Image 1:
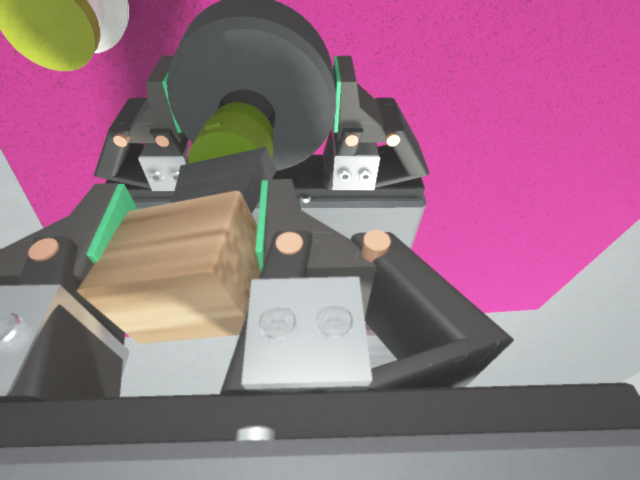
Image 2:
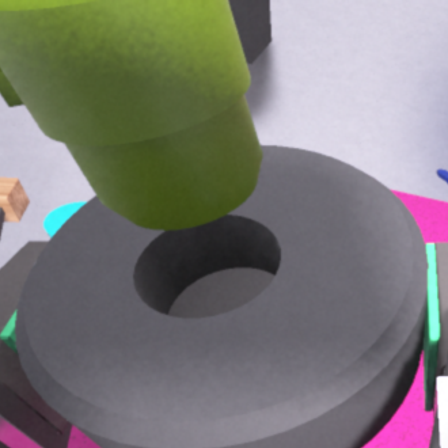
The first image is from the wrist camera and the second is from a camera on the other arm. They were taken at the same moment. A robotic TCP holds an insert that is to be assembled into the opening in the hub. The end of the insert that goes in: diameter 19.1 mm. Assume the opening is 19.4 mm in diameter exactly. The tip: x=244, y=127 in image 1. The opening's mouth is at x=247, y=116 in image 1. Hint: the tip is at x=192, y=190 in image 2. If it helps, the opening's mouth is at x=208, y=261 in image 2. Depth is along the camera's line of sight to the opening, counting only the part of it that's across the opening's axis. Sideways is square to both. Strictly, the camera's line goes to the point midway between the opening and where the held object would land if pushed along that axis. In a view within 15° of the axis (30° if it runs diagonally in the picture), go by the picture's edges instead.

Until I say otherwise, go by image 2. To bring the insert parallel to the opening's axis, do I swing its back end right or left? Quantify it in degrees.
Right, 2°

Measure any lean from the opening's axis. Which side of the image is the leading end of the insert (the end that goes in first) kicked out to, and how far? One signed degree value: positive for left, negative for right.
-2°

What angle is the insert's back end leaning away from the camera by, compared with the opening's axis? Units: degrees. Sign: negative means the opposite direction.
8

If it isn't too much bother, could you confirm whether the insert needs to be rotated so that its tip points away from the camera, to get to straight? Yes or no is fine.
Yes

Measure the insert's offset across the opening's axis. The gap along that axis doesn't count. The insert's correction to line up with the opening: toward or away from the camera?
Toward

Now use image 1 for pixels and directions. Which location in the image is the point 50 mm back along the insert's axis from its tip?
x=198, y=241

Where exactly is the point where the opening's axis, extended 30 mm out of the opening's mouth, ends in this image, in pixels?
x=237, y=176

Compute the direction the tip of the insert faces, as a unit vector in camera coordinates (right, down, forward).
[0.07, -0.71, 0.70]

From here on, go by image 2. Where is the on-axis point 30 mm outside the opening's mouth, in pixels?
x=102, y=20

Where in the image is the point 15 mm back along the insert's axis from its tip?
x=132, y=59

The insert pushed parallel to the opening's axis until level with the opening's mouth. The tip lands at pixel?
x=215, y=248

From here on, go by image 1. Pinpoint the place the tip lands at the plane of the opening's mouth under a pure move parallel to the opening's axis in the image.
x=247, y=110
